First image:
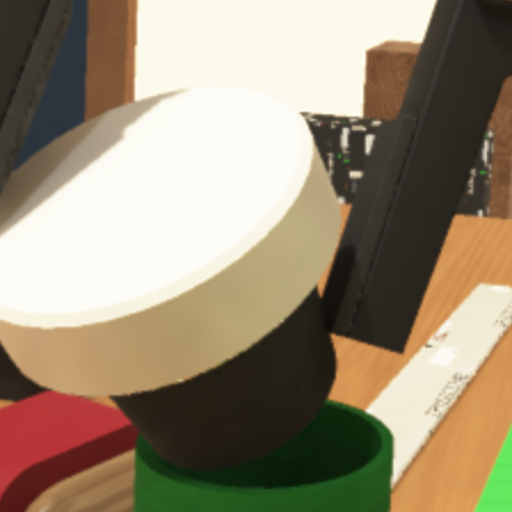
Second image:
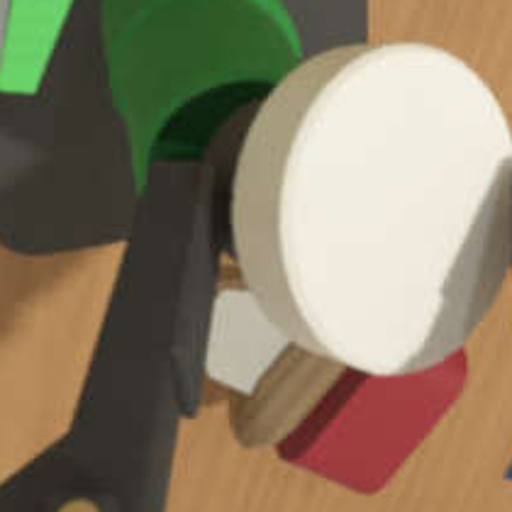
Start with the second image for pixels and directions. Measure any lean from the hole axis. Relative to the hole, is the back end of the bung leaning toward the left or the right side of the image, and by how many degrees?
Toward the right side, 28 degrees

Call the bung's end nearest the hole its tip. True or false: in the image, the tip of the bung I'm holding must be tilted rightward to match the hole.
True

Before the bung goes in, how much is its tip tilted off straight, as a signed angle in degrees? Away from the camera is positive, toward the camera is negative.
+17°

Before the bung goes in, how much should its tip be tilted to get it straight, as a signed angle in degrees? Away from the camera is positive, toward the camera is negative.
-17°

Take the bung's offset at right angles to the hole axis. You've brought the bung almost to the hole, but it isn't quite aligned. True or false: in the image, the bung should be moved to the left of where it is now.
True

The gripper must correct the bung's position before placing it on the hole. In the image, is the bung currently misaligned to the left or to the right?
To the right
